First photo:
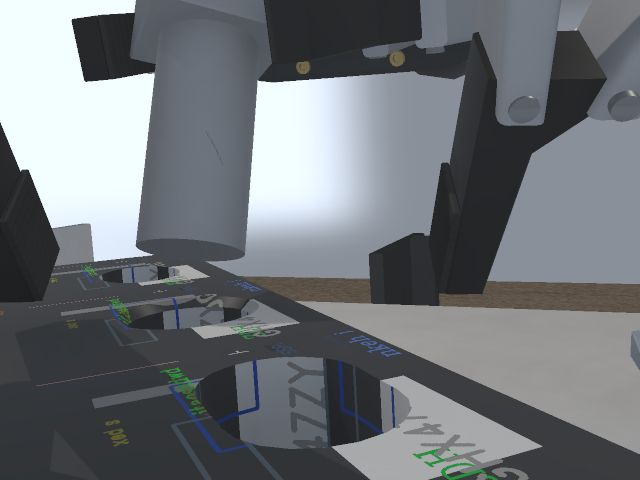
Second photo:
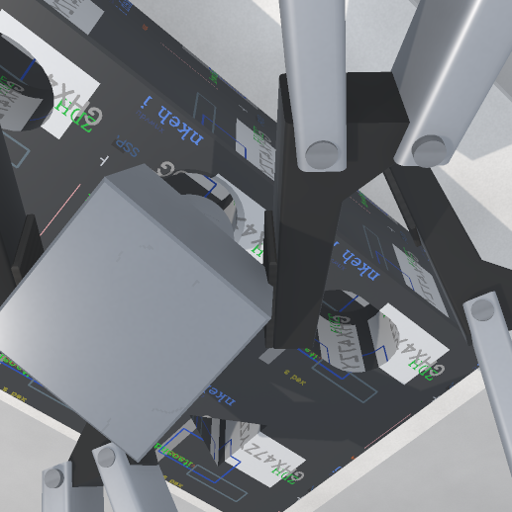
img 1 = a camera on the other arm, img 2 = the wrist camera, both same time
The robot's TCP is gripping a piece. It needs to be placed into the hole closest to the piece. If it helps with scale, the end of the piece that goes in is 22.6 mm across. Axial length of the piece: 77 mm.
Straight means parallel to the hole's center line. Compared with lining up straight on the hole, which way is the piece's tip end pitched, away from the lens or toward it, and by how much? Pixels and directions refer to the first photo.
Toward the lens, 18°
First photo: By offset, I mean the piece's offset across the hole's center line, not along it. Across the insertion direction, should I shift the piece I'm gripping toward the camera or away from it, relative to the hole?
I should shift it toward the camera.
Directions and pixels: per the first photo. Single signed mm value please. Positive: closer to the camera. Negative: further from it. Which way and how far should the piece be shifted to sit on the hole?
0.6
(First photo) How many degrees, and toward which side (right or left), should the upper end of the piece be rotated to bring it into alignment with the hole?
10° to the left
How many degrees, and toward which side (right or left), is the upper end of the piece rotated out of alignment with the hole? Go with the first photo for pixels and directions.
10° to the right
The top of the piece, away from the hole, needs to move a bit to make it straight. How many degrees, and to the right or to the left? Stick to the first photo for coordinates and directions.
10° to the left
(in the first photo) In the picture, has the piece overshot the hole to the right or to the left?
It has overshot to the right.
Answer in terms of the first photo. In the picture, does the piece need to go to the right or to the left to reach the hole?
It needs to go to the left.
